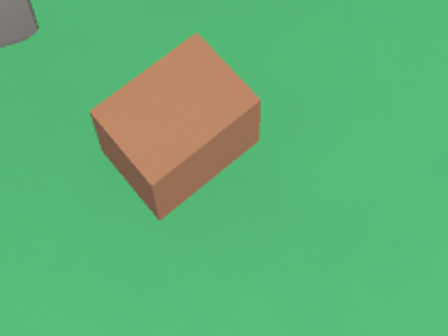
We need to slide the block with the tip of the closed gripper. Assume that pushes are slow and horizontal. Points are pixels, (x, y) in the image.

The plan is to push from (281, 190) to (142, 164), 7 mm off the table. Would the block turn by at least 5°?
Yes.
